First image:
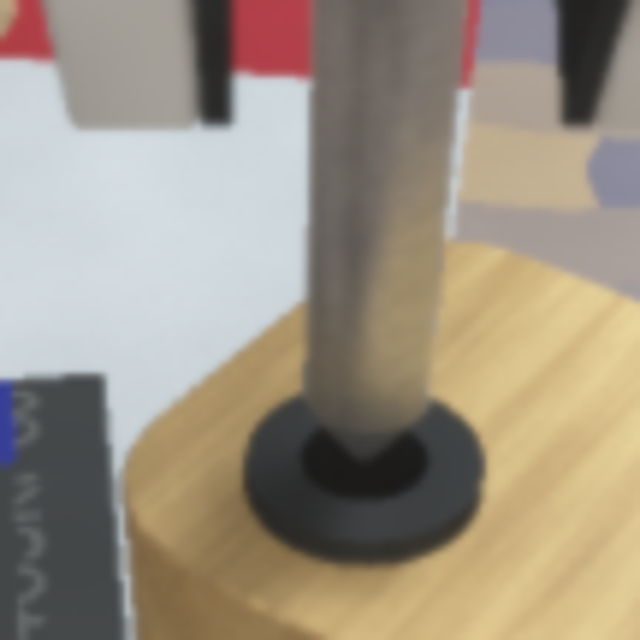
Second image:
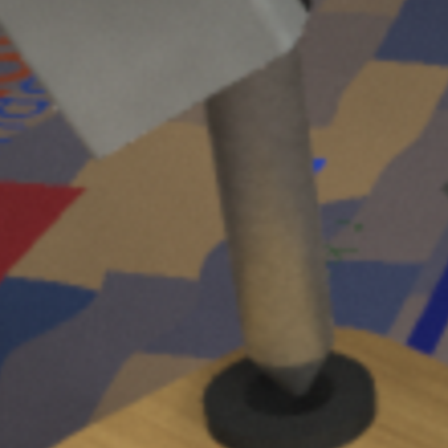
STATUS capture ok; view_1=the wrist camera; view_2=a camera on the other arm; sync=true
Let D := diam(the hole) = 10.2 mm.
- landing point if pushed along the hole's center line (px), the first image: (363, 450)
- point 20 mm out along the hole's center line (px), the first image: (375, 243)
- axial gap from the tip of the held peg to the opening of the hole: 0.2 mm
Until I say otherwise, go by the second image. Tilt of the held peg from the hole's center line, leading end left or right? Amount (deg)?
1 deg right
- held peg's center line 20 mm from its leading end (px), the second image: (271, 218)
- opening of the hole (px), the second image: (288, 391)
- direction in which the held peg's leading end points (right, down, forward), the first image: [0.01, 0.68, 0.74]
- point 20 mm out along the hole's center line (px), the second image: (266, 219)
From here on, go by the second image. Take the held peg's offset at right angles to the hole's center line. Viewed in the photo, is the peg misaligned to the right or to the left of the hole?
Right
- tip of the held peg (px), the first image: (363, 448)
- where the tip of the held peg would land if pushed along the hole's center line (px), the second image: (296, 391)
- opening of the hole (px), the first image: (364, 457)
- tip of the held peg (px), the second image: (296, 390)
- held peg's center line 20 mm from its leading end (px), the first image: (376, 236)
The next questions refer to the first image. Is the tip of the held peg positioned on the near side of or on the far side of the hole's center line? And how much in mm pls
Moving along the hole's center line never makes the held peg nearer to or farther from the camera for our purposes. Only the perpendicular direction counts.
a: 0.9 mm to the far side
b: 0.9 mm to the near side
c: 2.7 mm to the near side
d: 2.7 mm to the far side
a
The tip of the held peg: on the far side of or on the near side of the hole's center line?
far side
